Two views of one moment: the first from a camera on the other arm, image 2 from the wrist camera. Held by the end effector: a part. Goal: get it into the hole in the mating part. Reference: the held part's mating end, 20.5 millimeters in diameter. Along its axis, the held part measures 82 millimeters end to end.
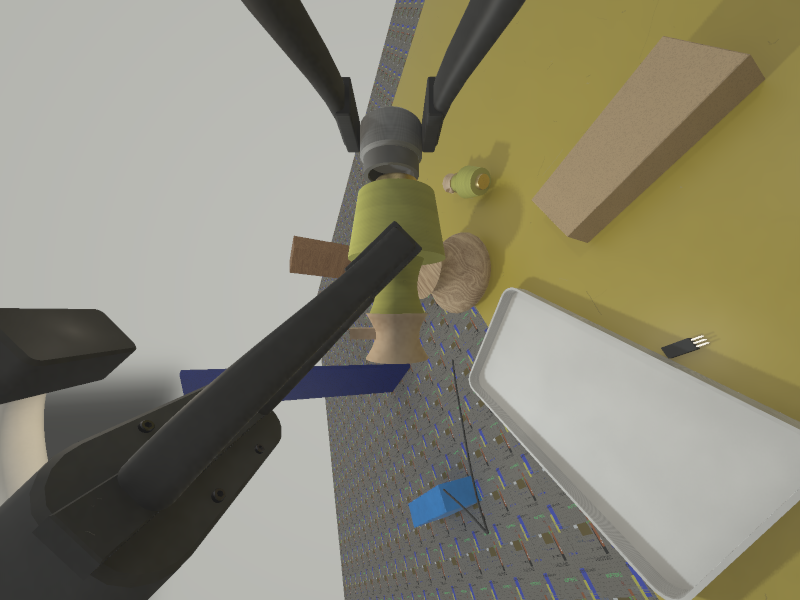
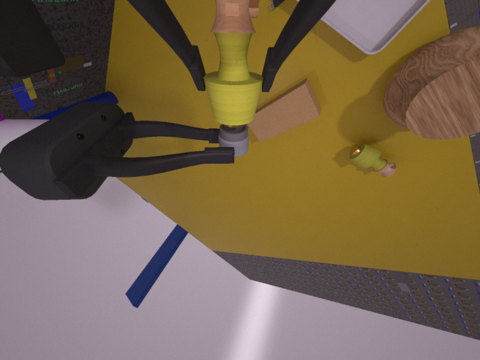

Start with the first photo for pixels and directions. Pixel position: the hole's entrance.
(391, 176)
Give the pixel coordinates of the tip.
(396, 182)
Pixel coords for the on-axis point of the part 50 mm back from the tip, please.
(396, 289)
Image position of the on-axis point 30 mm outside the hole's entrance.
(391, 240)
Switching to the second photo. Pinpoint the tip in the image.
(233, 123)
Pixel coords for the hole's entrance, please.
(233, 127)
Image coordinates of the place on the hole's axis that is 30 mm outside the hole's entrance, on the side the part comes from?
(233, 90)
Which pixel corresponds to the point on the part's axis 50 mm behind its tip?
(233, 53)
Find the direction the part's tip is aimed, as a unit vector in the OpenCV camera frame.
[-0.02, 0.72, 0.70]
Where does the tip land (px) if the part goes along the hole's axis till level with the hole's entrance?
(234, 125)
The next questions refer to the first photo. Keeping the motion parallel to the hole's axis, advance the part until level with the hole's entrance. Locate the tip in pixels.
(396, 177)
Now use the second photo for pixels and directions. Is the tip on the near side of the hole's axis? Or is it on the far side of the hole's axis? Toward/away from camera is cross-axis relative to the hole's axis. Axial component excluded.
far side
